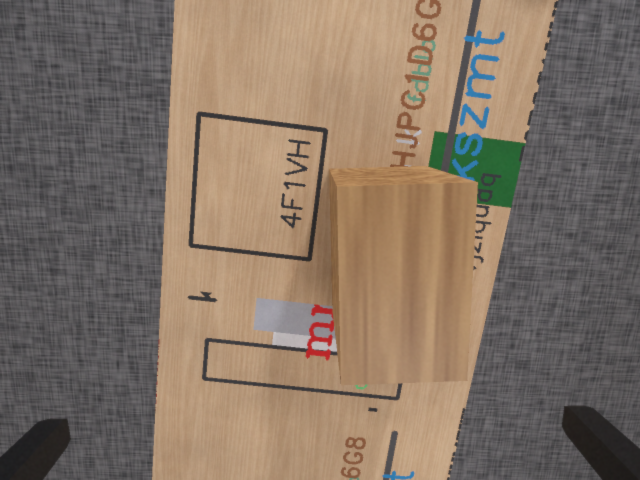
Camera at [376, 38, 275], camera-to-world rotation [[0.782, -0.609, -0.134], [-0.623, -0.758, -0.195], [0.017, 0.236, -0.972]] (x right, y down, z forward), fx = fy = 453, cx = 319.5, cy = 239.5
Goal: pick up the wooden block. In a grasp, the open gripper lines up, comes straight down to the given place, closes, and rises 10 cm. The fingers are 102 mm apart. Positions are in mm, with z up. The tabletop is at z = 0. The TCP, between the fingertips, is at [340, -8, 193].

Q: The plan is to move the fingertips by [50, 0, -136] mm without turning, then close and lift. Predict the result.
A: It's held firmly, and lifts cleanly.

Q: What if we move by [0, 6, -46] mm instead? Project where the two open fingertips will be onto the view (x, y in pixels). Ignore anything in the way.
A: [134, 317] and [471, 310]

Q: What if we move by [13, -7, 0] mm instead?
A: [140, 417] and [634, 405]
